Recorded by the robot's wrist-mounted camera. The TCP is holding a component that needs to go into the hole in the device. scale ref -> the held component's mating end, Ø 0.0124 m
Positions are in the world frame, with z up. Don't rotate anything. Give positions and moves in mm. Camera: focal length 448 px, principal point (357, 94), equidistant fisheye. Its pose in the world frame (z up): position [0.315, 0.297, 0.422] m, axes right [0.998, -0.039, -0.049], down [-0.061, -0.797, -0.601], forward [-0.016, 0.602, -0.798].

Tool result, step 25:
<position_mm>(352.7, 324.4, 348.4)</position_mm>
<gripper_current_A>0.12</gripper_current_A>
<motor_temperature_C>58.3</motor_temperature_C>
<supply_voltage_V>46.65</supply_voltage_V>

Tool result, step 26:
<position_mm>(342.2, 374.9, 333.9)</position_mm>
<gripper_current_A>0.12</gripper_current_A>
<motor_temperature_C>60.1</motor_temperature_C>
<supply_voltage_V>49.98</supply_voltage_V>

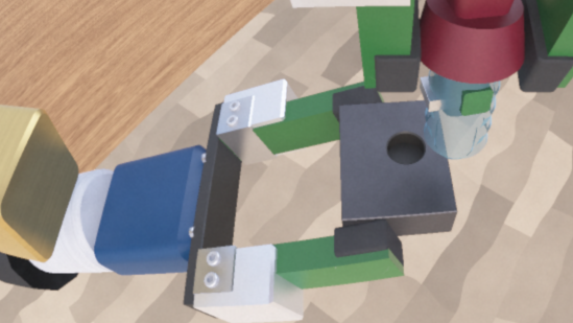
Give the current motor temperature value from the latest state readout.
60.1 C

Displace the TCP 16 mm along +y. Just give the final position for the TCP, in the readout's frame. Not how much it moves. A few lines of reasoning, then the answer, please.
Now at (342.2, 374.9, 333.9)
Move by (0.0, 16.0, 0.0)
x: 342.2 + 0.0 = 342.2
y: 374.9 + 16.0 = 390.9
z: 333.9 + 0.0 = 333.9
=> (342.2, 390.9, 333.9)

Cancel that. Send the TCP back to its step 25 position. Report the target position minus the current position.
(10.5, -50.5, 14.5)

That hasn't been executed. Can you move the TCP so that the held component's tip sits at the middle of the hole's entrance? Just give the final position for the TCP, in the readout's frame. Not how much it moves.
(328.3, 382.6, 321.8)
